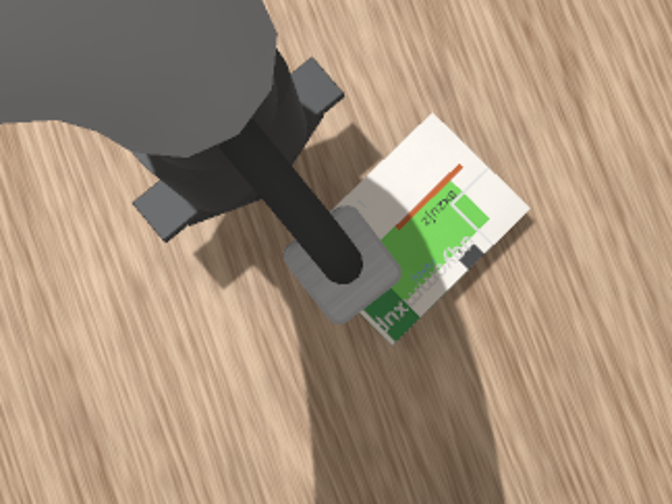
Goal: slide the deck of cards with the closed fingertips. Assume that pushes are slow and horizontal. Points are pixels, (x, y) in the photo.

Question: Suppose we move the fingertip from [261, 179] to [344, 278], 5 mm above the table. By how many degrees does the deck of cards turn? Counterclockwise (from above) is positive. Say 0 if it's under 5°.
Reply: 28
